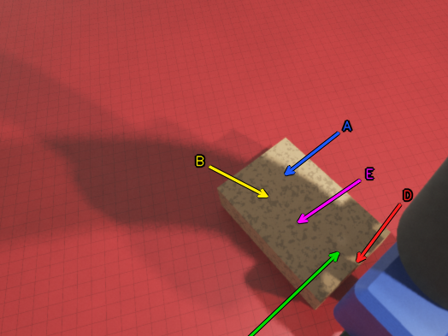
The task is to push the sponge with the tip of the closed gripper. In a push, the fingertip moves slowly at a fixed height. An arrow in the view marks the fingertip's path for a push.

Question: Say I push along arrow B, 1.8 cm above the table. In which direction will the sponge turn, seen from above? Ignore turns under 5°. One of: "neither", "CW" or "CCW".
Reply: neither
